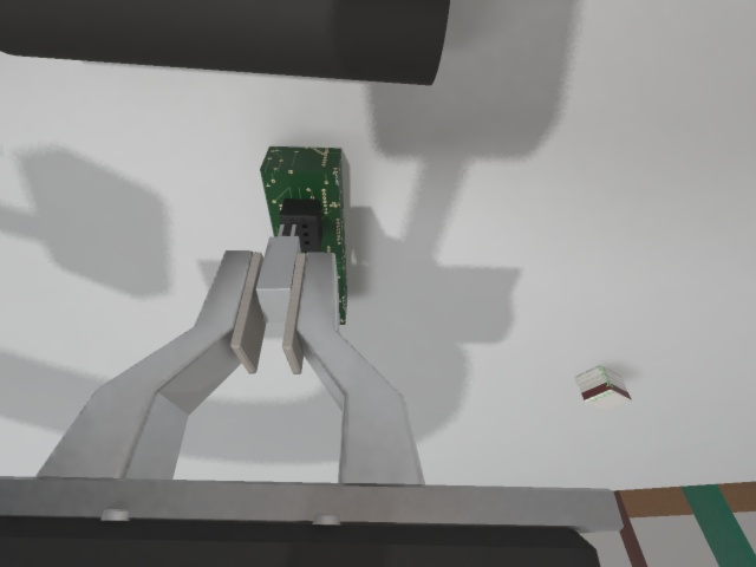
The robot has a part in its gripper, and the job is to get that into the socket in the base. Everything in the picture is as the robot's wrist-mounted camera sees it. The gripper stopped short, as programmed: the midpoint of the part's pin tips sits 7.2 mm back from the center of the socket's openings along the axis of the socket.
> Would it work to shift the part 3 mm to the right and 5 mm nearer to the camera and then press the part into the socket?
Not yet. That move goes the wrong way. Swing the part's tail end 2 degrees to the left and 6 degrees further from the camera, pivoting on its tip. Move the part 3 mm to the right and 5 mm further from the camera. Then slide it straight in.
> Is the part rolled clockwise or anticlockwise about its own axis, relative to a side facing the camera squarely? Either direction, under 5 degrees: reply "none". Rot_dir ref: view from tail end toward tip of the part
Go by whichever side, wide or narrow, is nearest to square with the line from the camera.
anticlockwise
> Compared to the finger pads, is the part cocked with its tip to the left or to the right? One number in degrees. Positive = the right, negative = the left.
-4
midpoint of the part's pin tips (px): [289, 235]
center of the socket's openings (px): [300, 234]
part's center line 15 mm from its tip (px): [284, 267]
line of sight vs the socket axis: 42 degrees
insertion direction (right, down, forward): [0.01, -0.71, 0.70]
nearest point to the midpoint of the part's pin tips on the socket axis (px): [297, 249]
